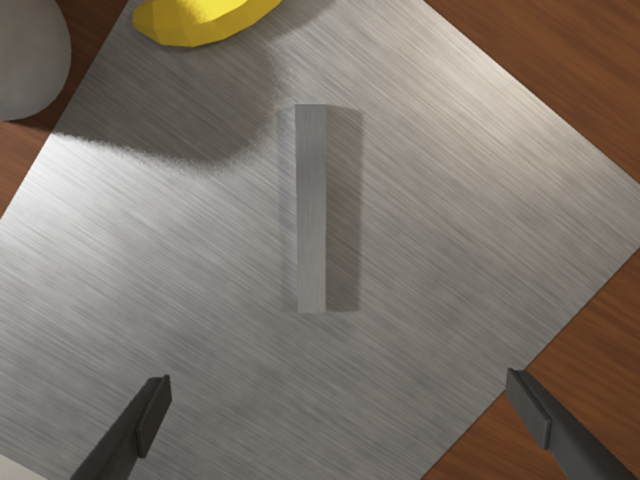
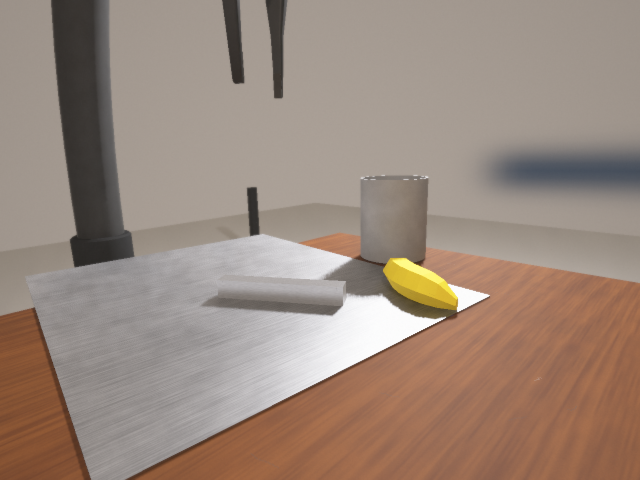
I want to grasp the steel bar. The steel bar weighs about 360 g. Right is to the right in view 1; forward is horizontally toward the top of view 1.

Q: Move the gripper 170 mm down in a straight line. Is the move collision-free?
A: Yes.
